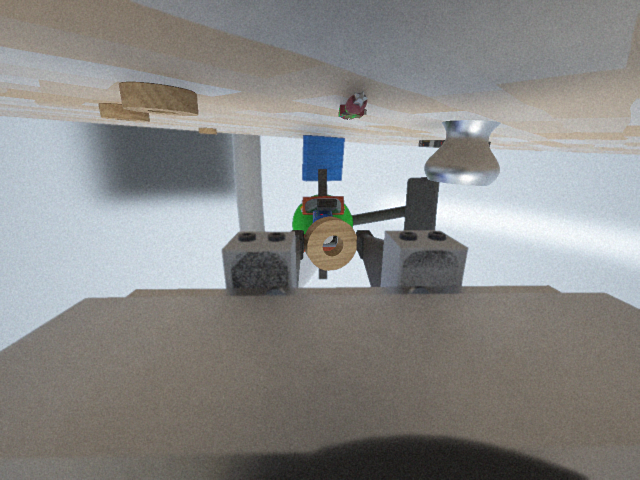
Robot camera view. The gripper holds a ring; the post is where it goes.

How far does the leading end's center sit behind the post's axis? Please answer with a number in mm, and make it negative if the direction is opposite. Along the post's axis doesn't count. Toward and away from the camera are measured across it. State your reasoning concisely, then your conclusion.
Leading end at (327, 241), post at (325, 236)
Gap along the axis ≈ 25.4 mm
Pushed straight on, it lands at (325, 228)
Its miss has a component of 7.5 px toward the viewer
Scale that way ≈ 1.58 px/mm
Offset = 7.5 / 1.58 = 4.7 mm
Final answer: -4.7
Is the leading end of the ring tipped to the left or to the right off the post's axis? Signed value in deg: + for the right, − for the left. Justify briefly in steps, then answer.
Leading end at (327, 241)
10 mm back along its center line: (334, 247)
If it were straight, that would be at (328, 247)
The difference has a component of 5.6 px to the right
At about 2.08 px/mm, that's 5.6 / 2.08 = 2.7 mm
Its back end leans asin(2.7 / 10) = 16° that way, so its leading end points to the left
Final answer: -16
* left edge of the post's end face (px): (317, 237)
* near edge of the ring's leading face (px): (324, 217)
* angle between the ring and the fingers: 16°
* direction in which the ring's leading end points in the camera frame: [-0.29, -0.28, 0.91]
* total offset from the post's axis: 4.9 mm
